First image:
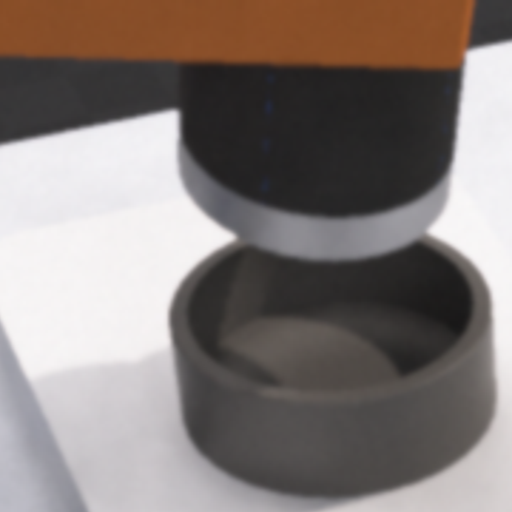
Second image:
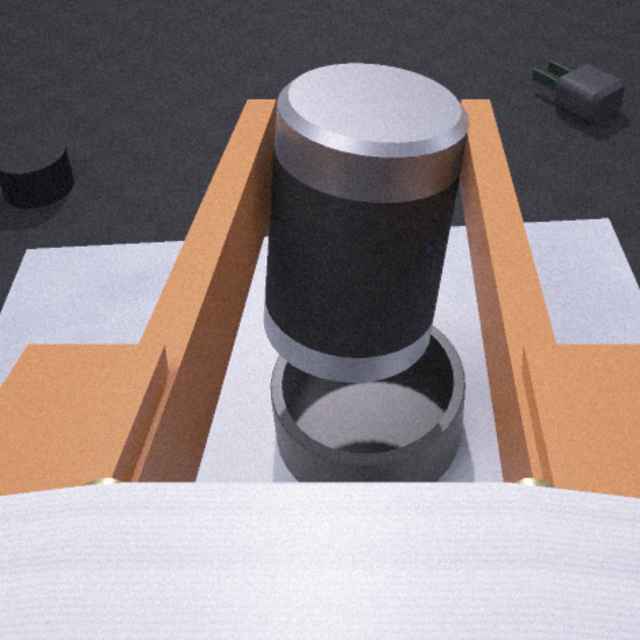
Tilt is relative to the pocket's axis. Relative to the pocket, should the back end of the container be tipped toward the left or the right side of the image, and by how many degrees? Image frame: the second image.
Toward the left side, 7 degrees
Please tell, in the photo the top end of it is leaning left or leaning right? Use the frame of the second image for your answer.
right
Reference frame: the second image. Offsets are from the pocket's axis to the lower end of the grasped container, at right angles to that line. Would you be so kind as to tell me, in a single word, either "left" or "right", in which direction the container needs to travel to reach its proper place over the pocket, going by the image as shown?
right
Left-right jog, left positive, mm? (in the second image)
-5 mm
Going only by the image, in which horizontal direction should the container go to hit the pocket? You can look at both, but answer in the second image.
Rightward
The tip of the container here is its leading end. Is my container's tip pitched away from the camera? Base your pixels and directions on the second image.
No.
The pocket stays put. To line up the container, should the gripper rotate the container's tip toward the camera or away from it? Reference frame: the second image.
Rotate the tip 6° away from the camera.
